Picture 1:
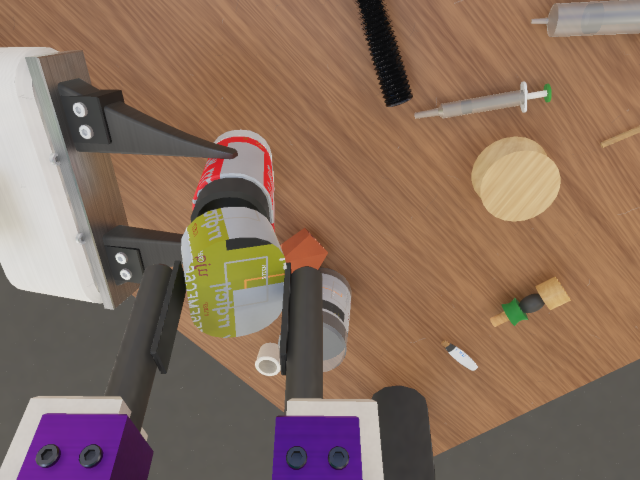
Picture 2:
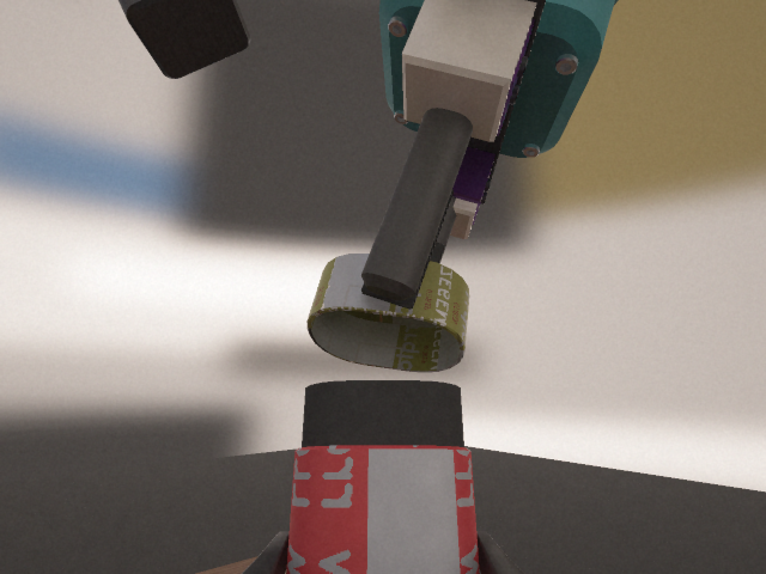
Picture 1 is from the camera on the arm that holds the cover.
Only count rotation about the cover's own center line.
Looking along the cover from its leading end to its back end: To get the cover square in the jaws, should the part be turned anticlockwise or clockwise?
Clockwise
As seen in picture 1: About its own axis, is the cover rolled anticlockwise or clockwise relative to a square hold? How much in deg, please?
2° clockwise
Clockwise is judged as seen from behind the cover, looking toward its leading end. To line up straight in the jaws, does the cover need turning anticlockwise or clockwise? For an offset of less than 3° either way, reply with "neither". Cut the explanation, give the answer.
neither
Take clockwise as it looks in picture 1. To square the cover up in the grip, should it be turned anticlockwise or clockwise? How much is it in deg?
2° anticlockwise
